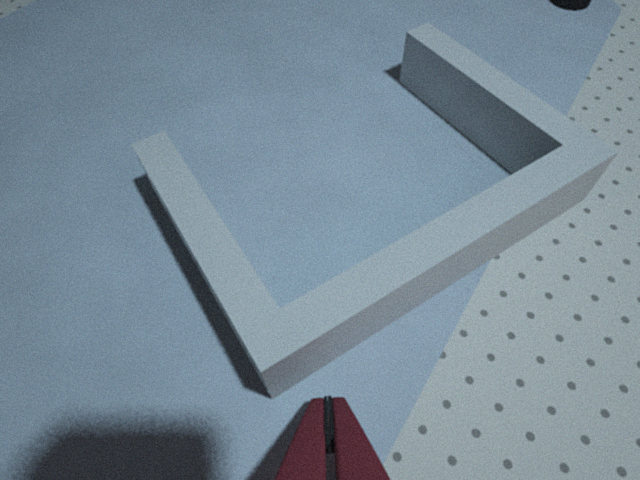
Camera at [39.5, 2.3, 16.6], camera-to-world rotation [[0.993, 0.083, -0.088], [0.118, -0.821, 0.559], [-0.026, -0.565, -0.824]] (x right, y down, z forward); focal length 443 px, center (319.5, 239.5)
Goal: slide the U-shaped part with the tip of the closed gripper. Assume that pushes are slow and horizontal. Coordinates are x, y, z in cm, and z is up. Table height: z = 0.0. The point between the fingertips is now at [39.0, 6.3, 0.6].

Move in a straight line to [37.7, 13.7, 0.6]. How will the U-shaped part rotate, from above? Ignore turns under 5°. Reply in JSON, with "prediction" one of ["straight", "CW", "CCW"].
{"prediction": "CW"}

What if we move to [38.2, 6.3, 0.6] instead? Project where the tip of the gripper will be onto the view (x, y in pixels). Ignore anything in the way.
[305, 402]

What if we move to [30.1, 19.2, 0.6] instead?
[187, 134]
